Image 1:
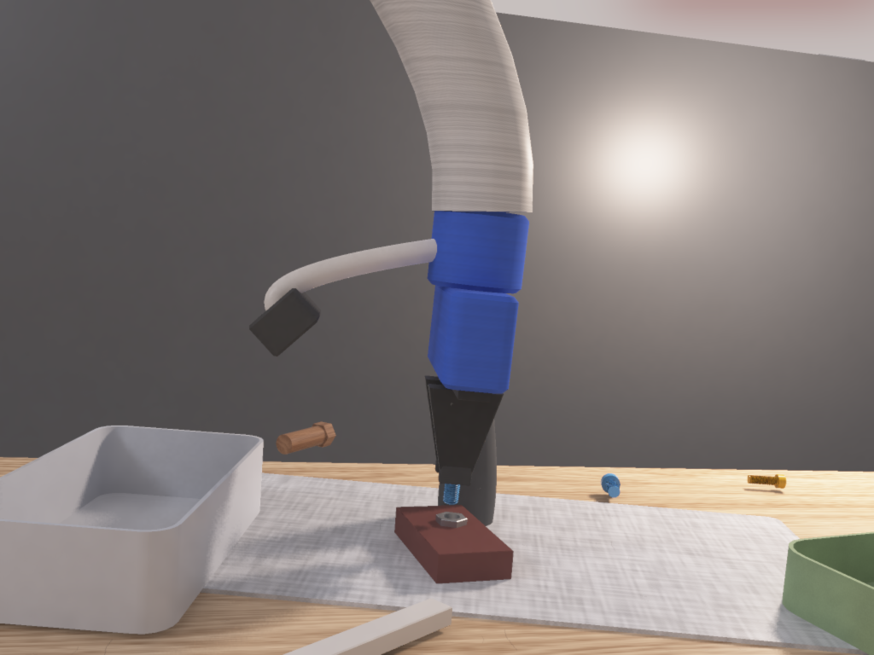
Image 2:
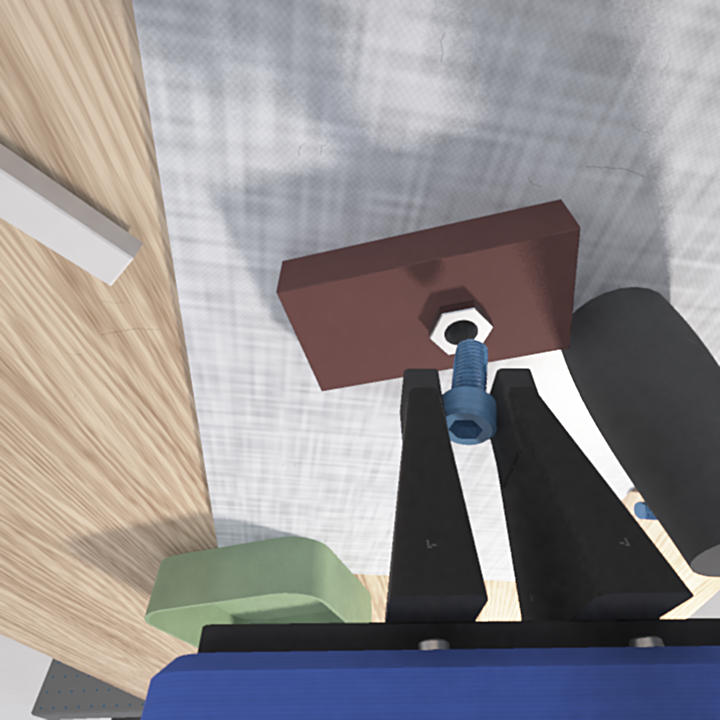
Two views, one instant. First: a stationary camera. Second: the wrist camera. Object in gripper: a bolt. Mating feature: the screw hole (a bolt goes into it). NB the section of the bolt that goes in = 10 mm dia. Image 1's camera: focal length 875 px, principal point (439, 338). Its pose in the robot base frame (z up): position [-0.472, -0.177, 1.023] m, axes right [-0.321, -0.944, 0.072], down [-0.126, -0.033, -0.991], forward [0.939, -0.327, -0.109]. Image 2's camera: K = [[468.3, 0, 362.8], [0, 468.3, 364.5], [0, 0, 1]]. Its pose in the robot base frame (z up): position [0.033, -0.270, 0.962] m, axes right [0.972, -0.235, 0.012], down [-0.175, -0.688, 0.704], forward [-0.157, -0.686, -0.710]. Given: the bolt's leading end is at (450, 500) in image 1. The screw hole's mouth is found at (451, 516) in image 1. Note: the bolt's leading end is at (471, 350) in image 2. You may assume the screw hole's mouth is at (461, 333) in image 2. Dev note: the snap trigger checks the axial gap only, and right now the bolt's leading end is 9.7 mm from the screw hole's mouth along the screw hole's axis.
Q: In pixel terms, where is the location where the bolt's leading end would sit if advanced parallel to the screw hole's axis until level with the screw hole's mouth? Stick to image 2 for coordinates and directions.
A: (466, 329)
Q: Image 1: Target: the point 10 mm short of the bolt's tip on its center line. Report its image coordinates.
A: (452, 487)
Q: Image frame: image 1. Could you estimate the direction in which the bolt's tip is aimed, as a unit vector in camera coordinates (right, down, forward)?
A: [-0.10, 0.94, 0.33]
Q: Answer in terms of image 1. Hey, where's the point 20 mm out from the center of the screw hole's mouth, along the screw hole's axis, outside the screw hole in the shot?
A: (453, 486)
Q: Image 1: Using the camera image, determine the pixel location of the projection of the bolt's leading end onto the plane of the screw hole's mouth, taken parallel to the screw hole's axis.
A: (449, 515)
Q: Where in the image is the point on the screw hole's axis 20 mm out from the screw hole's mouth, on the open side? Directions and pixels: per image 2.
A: (472, 377)
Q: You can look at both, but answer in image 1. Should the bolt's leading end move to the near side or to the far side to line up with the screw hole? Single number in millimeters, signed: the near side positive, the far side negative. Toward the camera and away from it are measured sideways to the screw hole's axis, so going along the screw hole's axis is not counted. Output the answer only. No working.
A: 1.3
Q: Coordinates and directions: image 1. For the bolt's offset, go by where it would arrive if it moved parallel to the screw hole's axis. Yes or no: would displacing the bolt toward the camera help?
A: Yes
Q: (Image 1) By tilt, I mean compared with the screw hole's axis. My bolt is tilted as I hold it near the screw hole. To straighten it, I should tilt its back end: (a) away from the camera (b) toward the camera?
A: a
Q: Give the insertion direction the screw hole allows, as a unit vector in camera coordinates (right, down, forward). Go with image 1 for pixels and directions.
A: [-0.07, 0.99, 0.11]
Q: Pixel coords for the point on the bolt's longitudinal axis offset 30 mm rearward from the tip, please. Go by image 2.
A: (465, 427)
